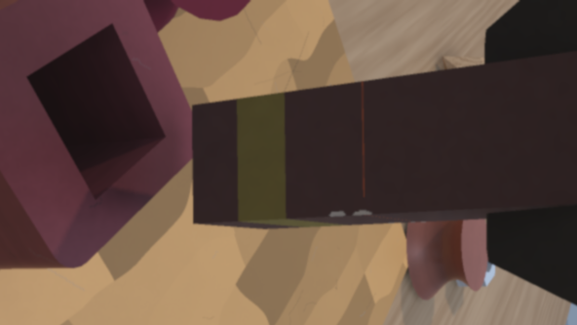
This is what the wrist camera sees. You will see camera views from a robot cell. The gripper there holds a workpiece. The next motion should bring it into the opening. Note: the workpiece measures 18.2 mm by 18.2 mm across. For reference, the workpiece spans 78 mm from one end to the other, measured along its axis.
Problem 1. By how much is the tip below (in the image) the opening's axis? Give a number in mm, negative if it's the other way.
11.3
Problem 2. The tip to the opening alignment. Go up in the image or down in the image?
Up
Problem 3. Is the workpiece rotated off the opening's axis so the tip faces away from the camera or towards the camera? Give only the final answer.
Away
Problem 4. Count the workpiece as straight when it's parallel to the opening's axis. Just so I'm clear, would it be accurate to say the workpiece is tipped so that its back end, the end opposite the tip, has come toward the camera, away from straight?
Yes
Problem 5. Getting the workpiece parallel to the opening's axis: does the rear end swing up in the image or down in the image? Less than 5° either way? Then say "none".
none
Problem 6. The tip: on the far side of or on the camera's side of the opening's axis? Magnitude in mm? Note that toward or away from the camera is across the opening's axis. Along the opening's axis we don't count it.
11.5 mm to the far side
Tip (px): [230, 171]
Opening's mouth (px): [104, 110]
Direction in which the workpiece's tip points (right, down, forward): [-0.90, 0.02, 0.43]
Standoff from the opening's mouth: 13.4 mm
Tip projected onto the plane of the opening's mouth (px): [164, 176]
